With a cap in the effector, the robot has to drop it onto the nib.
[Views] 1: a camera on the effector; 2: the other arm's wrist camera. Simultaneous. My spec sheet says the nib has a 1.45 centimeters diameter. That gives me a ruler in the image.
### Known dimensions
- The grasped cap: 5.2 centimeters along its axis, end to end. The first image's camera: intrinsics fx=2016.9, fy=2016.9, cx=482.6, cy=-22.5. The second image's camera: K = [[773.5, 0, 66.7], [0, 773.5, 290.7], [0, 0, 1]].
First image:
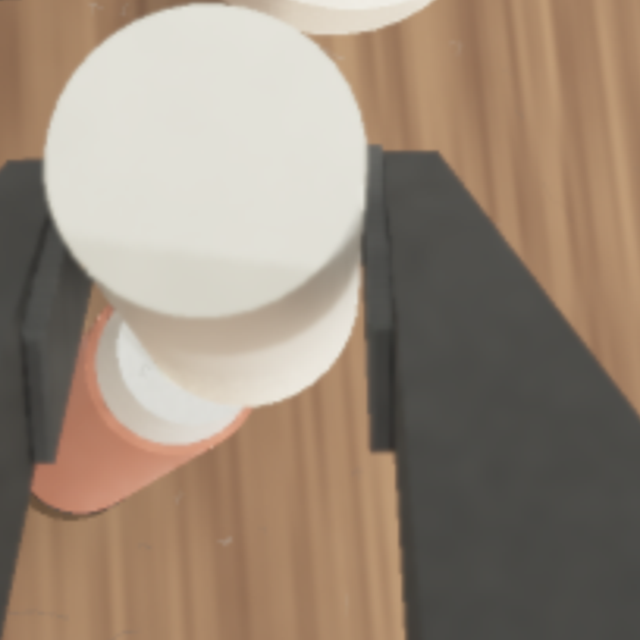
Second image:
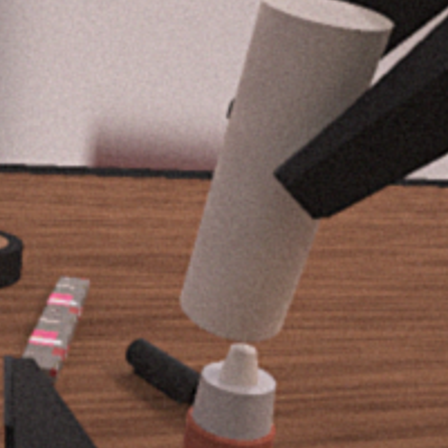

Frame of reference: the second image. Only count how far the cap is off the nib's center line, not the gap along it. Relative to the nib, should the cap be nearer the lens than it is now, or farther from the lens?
Nearer

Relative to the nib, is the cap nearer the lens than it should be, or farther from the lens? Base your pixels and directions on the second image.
Farther

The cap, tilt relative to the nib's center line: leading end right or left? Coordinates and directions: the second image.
Left

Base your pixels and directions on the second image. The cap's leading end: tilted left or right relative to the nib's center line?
Left

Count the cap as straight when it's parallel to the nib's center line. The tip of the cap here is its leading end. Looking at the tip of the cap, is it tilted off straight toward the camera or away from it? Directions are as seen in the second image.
Away

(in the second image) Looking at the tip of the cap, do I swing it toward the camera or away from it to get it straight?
Toward
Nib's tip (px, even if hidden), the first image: x=205, y=337
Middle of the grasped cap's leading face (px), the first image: x=246, y=293
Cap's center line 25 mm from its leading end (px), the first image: x=230, y=239
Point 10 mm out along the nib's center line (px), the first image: x=228, y=317
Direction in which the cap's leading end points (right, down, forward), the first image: [-0.07, 0.30, 0.95]
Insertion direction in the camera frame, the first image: [-0.31, 0.32, 0.90]
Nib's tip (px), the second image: x=243, y=348
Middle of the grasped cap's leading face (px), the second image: x=230, y=311
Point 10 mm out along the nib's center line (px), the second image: x=252, y=296
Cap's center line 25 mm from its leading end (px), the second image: x=271, y=183
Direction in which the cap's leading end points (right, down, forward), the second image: [-0.14, 0.82, 0.55]
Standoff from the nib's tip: 6 mm
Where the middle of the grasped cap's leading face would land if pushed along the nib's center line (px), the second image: x=225, y=343
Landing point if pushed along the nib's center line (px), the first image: x=231, y=306
